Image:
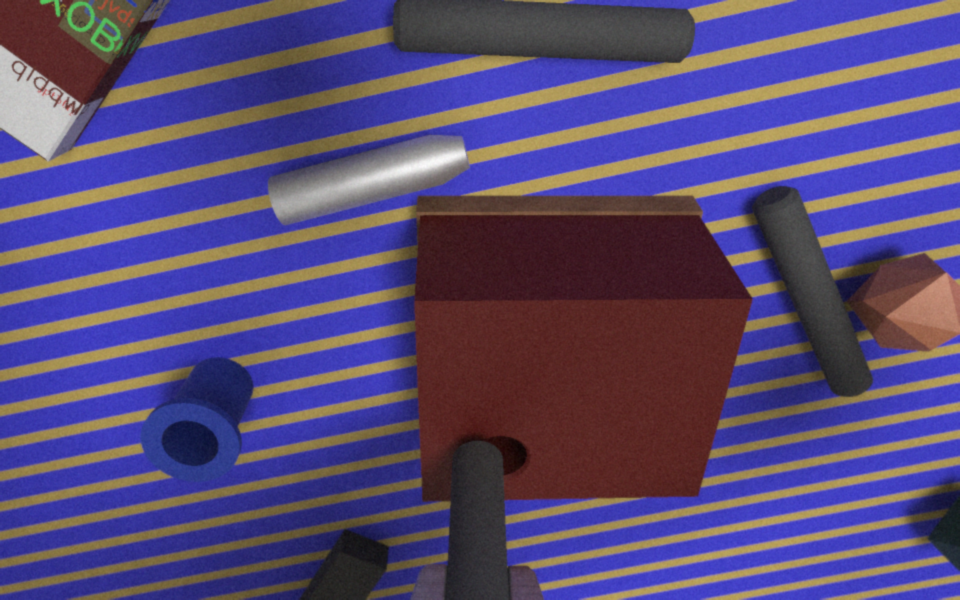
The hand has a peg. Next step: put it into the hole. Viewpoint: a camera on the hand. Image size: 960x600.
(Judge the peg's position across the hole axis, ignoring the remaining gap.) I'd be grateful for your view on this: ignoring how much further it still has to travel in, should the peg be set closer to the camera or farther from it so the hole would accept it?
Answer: farther

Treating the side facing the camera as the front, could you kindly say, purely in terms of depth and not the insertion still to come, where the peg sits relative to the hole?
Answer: In front of it

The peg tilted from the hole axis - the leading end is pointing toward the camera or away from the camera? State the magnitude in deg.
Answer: Away, 5 degrees

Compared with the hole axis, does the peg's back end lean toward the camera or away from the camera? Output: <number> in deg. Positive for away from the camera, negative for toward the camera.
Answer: -5

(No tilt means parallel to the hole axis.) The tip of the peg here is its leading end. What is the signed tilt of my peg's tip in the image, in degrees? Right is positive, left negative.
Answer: 2°

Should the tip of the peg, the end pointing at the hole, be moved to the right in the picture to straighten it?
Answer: No

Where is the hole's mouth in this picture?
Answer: (498, 458)

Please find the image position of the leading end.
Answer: (477, 456)

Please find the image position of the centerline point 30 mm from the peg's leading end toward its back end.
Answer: (477, 580)

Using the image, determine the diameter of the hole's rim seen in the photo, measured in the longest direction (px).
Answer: 57 px

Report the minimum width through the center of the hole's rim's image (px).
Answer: 40 px

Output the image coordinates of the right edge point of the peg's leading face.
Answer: (495, 455)

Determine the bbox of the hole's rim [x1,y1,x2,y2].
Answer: [470, 438, 527, 478]

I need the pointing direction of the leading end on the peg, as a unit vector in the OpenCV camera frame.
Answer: [0.00, -0.49, 0.87]

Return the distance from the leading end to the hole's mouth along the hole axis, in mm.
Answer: 2 mm

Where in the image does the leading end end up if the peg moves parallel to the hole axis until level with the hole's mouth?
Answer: (477, 449)

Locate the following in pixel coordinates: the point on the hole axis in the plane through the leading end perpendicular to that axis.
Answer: (499, 466)
